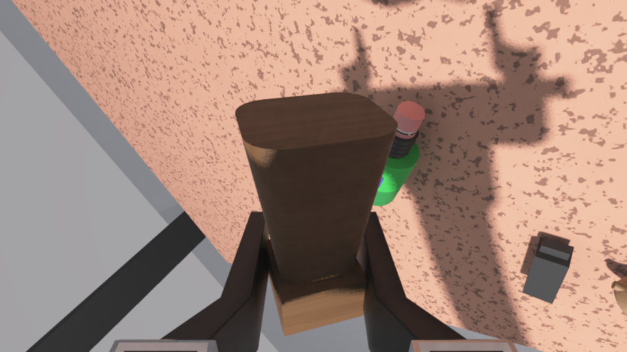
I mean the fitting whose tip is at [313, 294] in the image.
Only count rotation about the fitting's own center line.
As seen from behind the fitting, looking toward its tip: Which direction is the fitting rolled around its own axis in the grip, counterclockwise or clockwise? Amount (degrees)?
Counterclockwise, 17°
